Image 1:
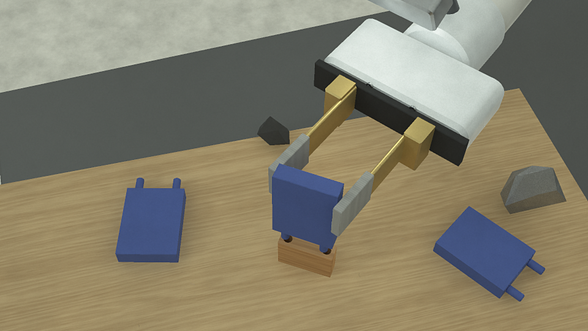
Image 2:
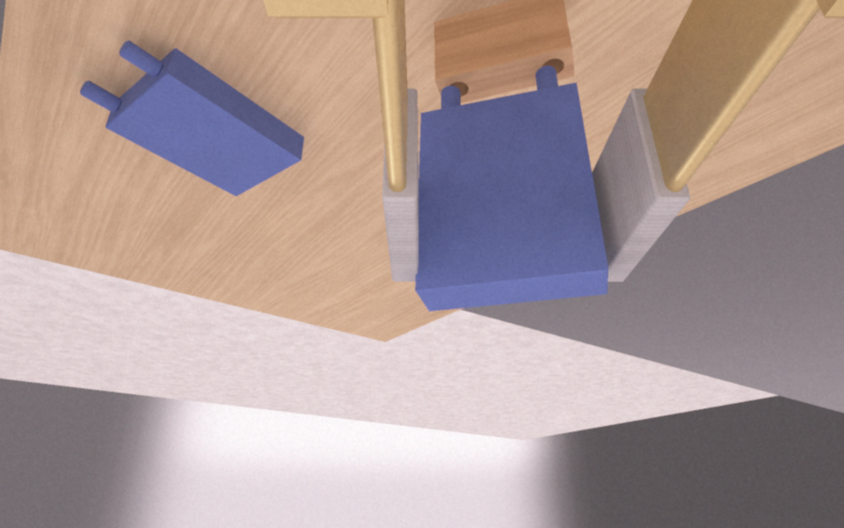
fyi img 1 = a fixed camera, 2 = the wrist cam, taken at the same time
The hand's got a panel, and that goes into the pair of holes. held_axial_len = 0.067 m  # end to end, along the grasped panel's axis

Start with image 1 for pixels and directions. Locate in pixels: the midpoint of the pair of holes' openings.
(307, 244)
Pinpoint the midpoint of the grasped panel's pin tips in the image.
(304, 242)
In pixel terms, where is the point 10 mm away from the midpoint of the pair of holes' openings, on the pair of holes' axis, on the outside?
(307, 236)
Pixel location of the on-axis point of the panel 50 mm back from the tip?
(307, 197)
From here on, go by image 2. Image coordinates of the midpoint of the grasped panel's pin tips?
(497, 82)
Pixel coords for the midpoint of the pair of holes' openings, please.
(504, 78)
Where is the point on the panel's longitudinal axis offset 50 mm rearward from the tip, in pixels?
(506, 229)
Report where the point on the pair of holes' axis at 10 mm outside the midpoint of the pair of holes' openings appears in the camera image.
(506, 105)
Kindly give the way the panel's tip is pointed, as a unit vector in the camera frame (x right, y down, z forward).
[0.02, -0.87, 0.49]
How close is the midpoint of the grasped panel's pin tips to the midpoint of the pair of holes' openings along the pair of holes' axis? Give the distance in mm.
0.8 mm
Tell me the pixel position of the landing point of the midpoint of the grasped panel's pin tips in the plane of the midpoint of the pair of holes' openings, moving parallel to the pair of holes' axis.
(496, 80)
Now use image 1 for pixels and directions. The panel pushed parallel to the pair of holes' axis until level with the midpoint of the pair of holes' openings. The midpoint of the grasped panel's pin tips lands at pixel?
(304, 243)
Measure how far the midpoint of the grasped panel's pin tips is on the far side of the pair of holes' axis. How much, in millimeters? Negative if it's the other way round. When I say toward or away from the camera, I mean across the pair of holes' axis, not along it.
+0.7
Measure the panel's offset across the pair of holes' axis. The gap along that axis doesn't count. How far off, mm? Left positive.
2.0 mm
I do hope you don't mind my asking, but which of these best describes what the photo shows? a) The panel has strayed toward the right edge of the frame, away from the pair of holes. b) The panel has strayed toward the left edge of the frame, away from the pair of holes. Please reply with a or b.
b
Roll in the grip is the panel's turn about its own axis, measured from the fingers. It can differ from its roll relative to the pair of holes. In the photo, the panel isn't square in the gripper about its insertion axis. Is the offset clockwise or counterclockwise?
Counterclockwise
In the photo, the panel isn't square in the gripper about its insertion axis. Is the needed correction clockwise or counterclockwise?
Clockwise
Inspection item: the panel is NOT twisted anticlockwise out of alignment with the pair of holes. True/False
True
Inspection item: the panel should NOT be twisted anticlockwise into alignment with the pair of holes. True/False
False
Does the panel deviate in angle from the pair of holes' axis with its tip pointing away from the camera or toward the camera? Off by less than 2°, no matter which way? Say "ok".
toward
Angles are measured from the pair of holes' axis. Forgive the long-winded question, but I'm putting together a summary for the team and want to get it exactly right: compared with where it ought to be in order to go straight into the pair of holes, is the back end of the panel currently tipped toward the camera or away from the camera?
Away
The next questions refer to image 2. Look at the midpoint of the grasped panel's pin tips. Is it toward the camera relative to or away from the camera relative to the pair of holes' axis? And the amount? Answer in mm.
away, 0.2 mm
